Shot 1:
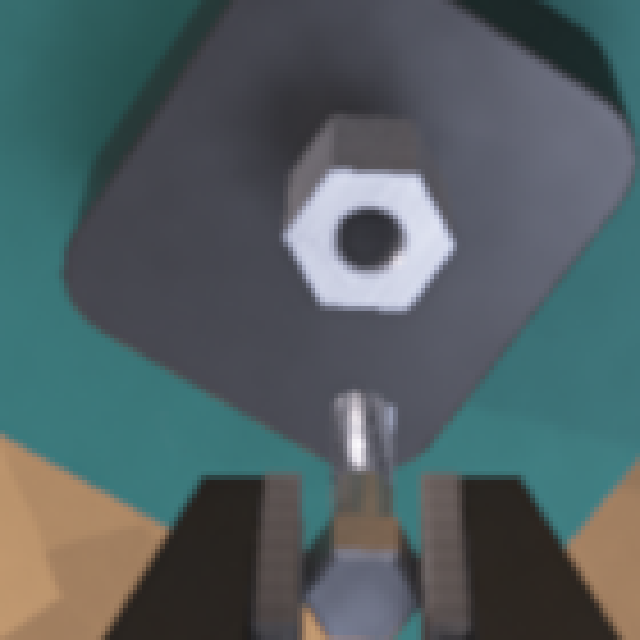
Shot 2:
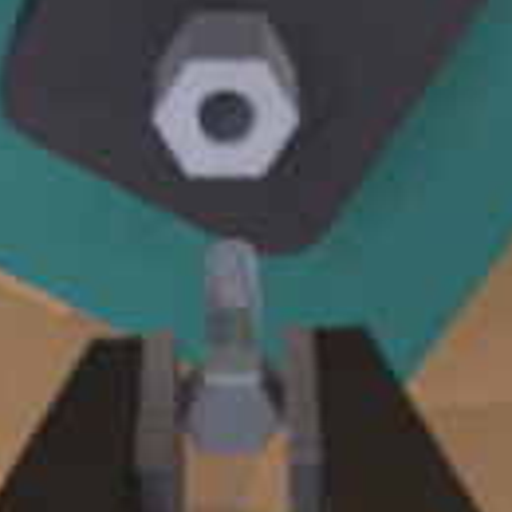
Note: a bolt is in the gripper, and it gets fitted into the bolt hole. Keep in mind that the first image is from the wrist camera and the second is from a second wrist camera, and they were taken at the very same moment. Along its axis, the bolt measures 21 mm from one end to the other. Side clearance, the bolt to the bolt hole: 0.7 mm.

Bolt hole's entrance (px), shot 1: (369, 241)
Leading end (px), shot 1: (361, 415)
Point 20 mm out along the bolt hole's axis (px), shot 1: (370, 364)
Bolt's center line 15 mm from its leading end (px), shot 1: (361, 543)
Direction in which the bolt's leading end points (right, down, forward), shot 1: [0.00, -0.38, 0.92]
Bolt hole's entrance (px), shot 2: (225, 119)
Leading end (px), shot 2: (232, 260)
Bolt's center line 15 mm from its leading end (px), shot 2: (232, 370)
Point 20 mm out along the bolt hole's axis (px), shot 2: (224, 224)
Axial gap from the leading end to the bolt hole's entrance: 26.4 mm
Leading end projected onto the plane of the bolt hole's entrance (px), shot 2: (232, 115)
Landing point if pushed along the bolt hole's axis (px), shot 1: (361, 244)

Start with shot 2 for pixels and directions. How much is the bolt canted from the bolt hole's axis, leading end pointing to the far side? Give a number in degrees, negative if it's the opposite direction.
-0.1

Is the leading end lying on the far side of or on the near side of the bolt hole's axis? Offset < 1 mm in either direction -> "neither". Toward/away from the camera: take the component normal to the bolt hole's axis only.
neither
